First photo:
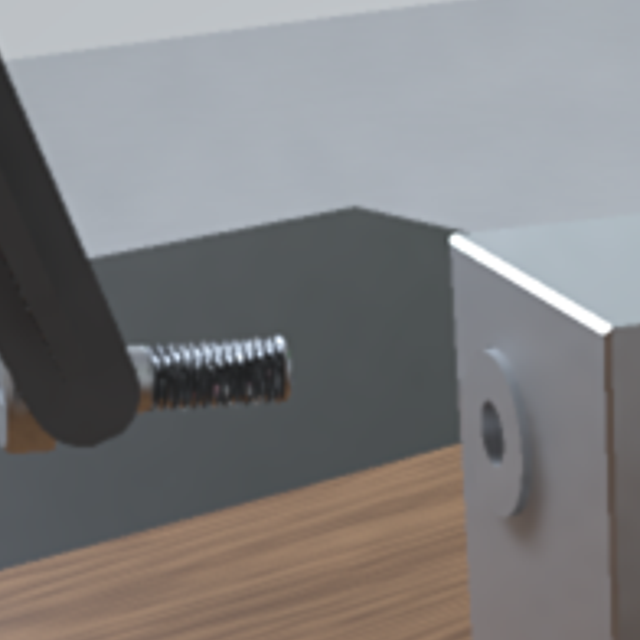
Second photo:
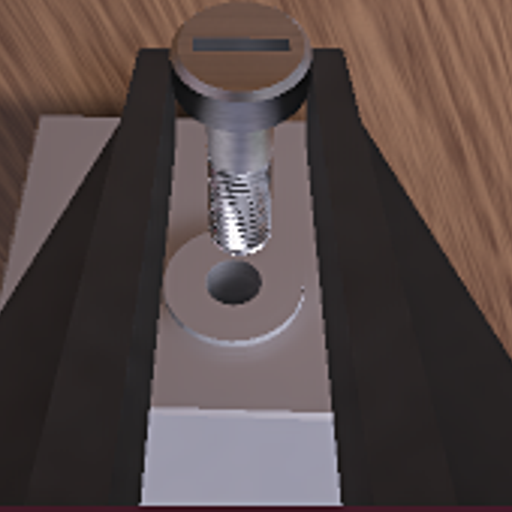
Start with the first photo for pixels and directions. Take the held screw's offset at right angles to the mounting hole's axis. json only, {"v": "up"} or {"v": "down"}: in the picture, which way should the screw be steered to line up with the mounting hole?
{"v": "down"}
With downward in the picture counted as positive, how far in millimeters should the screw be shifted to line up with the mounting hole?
+11.1 mm
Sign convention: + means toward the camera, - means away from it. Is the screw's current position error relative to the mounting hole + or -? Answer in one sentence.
The error is +.
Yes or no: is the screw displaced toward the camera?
Yes
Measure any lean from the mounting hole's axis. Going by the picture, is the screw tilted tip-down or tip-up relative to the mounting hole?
tip-down
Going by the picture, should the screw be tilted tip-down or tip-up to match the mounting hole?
tip-up
